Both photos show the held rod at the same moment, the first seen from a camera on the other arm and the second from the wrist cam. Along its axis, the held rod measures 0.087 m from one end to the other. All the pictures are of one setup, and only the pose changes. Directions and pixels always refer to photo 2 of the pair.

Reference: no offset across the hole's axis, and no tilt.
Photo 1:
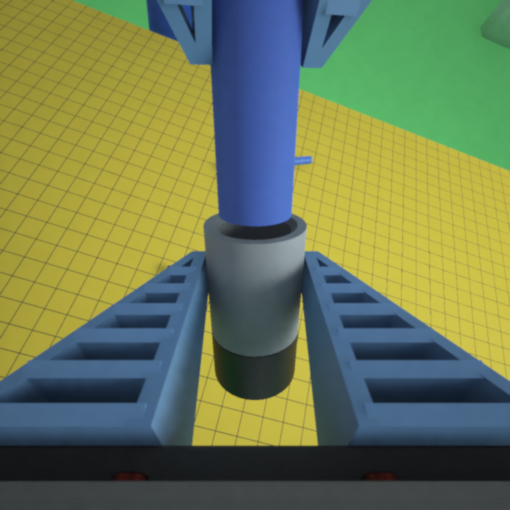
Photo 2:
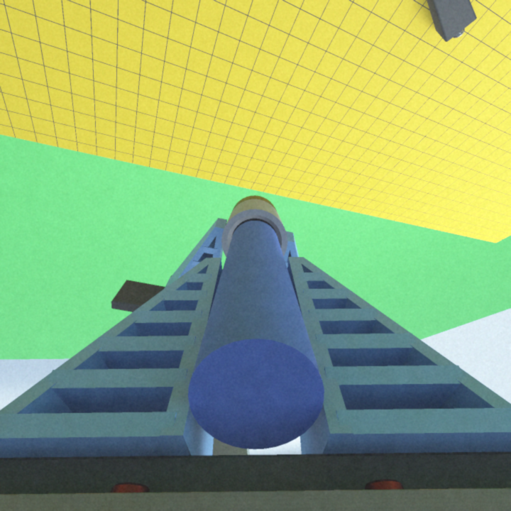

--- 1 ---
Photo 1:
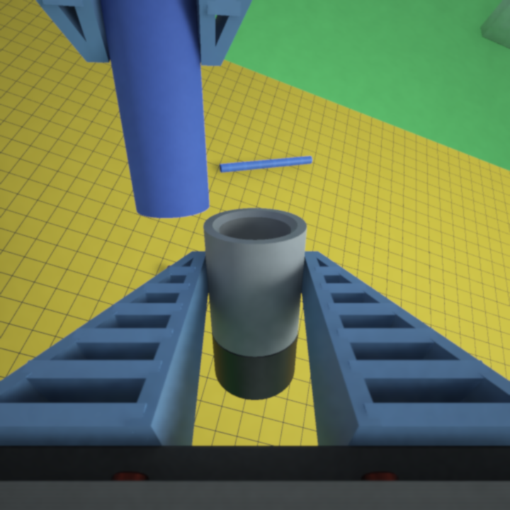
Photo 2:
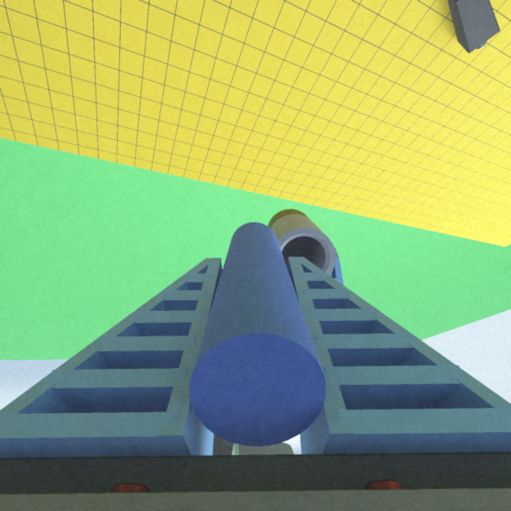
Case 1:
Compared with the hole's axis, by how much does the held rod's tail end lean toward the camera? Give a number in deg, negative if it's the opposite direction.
1

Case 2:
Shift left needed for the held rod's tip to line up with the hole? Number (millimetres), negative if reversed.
-19.1

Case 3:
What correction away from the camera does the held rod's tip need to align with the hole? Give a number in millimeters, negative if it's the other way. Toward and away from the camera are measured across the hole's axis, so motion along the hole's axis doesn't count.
13.6

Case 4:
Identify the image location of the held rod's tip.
(254, 245)

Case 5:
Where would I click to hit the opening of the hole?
(303, 259)

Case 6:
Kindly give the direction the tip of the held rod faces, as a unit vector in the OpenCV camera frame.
[-0.01, -0.28, 0.96]

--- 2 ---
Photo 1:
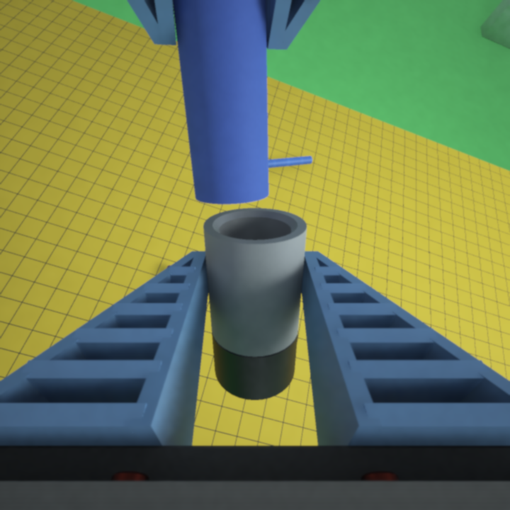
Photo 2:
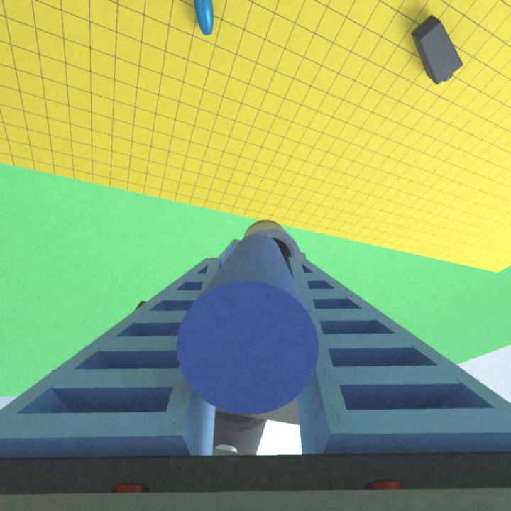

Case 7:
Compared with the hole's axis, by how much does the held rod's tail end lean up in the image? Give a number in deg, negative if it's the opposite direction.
3

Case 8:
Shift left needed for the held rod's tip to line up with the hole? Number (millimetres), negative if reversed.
-5.8

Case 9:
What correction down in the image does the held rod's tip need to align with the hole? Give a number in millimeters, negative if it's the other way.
3.1

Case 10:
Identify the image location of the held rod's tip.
(257, 257)

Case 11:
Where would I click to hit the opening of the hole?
(269, 260)

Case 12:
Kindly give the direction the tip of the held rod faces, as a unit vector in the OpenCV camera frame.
[0.02, -0.15, 0.99]

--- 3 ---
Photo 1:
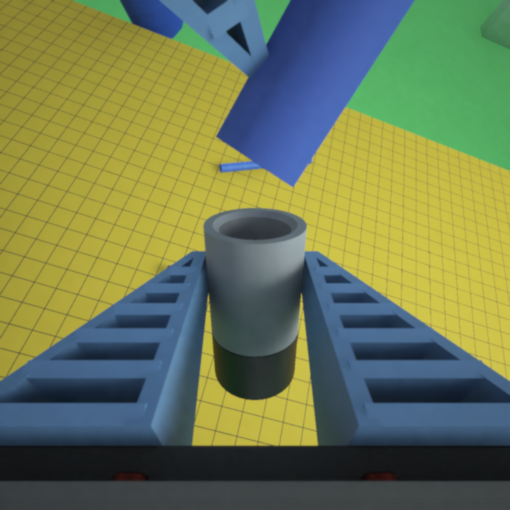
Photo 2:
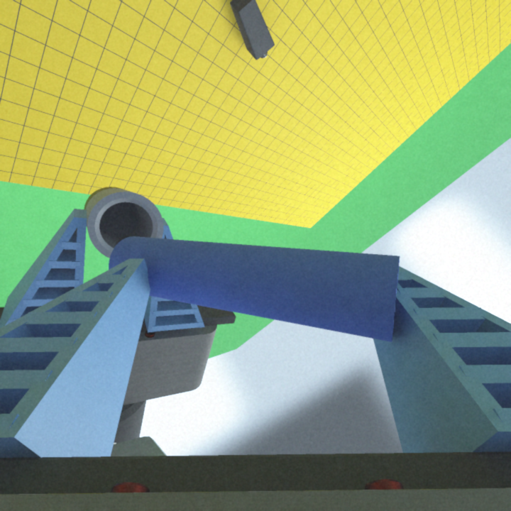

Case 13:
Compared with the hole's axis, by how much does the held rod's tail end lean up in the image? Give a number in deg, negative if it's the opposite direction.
2

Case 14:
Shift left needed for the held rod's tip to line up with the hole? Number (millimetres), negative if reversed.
-1.9

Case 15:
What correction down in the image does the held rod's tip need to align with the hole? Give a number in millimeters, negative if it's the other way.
-10.5

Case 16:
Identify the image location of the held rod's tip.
(133, 264)

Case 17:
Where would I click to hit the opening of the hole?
(127, 227)

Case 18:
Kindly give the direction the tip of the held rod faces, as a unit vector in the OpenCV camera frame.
[-0.89, -0.08, 0.44]
